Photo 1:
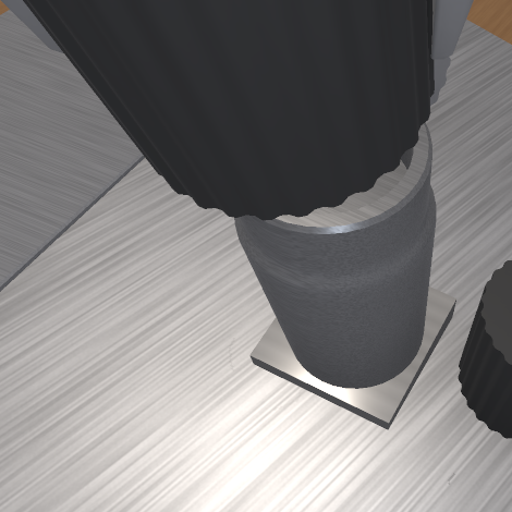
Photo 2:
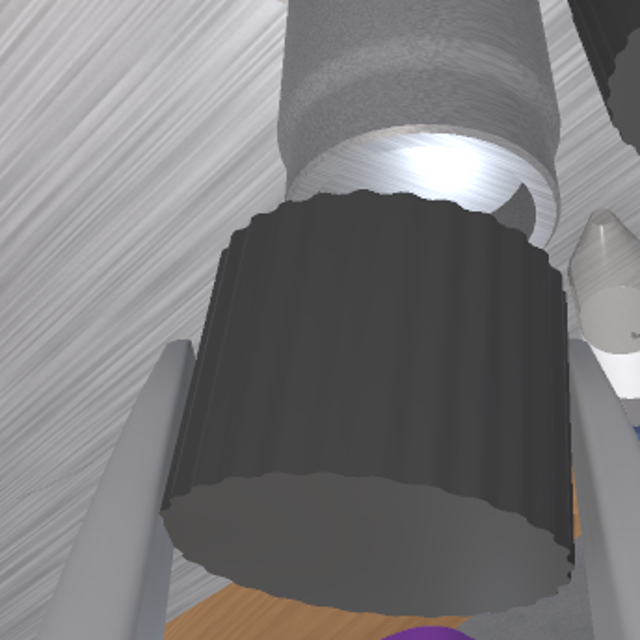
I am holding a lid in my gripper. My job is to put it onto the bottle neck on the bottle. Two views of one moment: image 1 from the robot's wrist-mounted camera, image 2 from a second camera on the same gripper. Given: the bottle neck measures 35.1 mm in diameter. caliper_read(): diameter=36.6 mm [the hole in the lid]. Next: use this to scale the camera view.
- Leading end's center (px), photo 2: (390, 294)
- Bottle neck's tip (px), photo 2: (422, 222)
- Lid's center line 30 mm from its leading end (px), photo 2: (364, 549)
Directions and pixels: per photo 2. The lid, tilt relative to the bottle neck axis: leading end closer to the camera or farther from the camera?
Closer
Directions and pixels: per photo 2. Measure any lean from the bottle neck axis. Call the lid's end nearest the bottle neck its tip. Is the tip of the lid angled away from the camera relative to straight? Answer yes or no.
no
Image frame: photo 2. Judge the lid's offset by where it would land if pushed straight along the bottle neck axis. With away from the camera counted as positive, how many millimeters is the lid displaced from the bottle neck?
2 mm
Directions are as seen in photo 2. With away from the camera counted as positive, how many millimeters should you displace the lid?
-2 mm
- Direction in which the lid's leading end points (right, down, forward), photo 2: [0.11, -0.74, 0.66]
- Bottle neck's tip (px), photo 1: (325, 142)
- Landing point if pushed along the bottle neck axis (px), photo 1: (299, 151)
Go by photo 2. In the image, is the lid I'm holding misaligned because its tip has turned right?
Yes
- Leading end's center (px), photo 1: (285, 93)
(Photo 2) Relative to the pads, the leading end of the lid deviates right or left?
Right
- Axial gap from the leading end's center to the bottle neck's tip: 9 mm
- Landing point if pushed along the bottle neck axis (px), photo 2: (389, 232)
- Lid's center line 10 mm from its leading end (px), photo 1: (257, 14)
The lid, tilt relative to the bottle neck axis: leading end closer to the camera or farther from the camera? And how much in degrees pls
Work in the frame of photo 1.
Farther, 2°
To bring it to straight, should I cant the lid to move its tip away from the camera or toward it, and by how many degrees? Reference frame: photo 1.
Tip toward the camera, 2°
